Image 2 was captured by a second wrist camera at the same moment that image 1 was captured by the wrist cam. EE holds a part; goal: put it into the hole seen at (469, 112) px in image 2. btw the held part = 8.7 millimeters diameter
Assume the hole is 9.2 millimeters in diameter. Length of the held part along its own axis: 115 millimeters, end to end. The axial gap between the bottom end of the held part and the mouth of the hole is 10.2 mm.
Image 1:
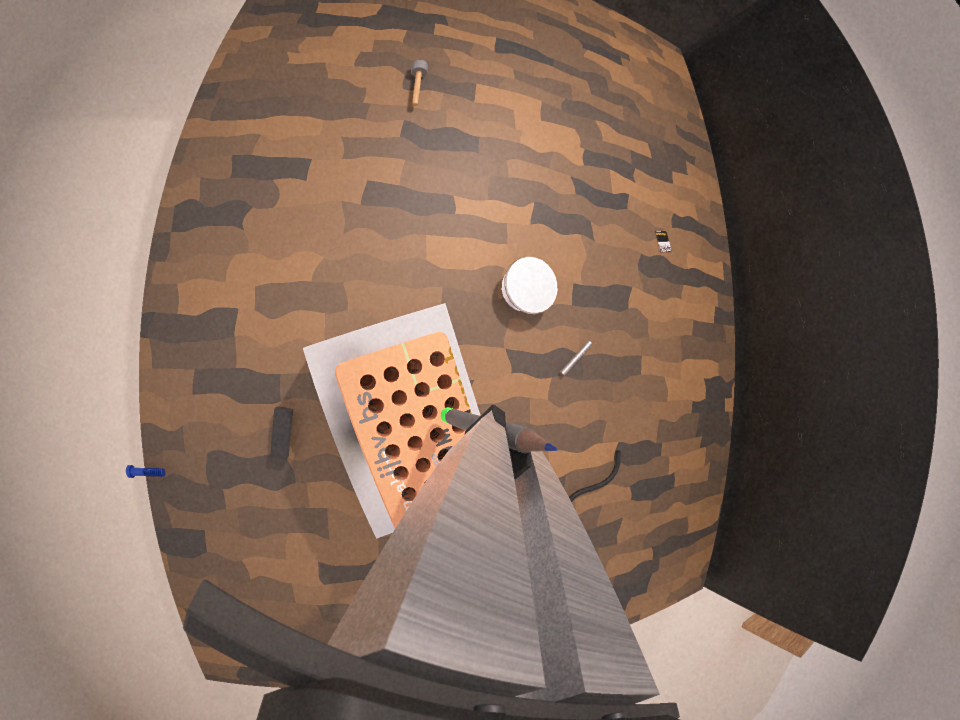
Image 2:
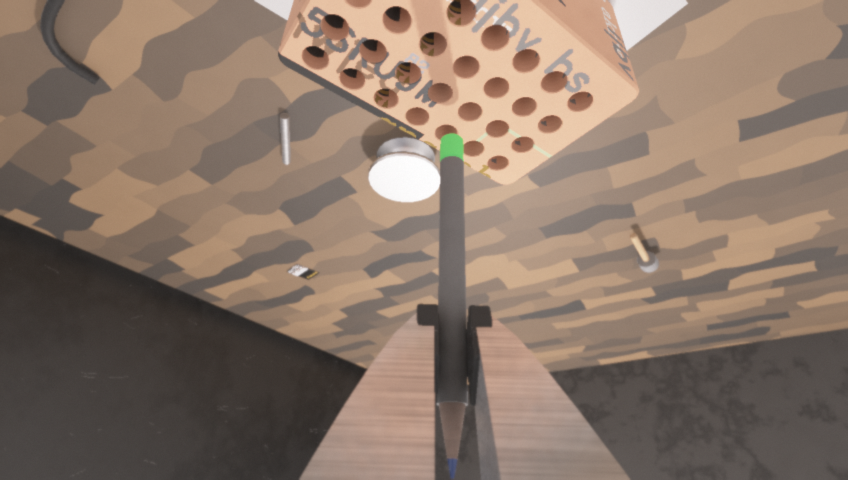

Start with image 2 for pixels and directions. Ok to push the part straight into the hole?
Not yet. Tilt the part's back end 2.8 degrees toward the viewer, pivoting on its leading end. Shift the part 7 mm to the right and 4 mm toward the viewer. Then guide it straight in.
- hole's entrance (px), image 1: [429, 412]
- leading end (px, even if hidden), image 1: [447, 415]
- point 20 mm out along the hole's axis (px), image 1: [437, 417]
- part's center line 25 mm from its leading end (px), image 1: [460, 419]
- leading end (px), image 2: [451, 139]
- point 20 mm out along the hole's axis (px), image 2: [471, 151]
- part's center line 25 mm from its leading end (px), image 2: [451, 193]
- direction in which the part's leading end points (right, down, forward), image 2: [0.03, -0.87, 0.49]
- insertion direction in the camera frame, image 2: [0.03, -0.85, 0.53]
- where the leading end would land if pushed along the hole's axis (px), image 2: [451, 120]
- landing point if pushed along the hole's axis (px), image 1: [443, 412]

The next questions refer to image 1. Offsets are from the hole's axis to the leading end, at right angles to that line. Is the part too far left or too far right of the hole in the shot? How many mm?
Right, 8 mm
